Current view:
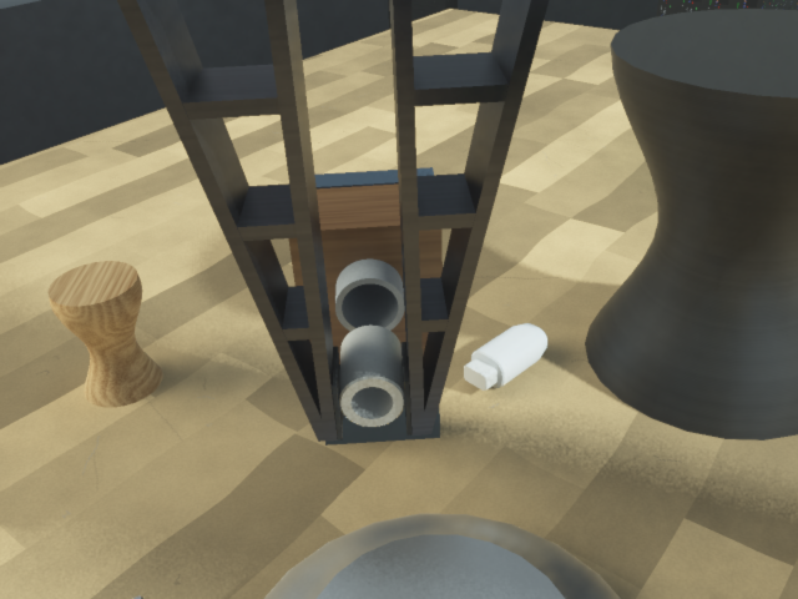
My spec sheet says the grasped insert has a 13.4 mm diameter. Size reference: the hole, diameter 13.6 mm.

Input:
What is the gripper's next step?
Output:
It's lined up and straight, so push it straight in.
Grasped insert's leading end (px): (371, 350)
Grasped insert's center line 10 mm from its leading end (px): (371, 378)
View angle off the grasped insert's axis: 37°
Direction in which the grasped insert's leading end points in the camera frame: [-0.04, -0.54, 0.84]
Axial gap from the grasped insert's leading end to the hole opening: 17.0 mm
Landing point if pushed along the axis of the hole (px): (370, 307)
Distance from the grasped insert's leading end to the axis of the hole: 0.0 mm
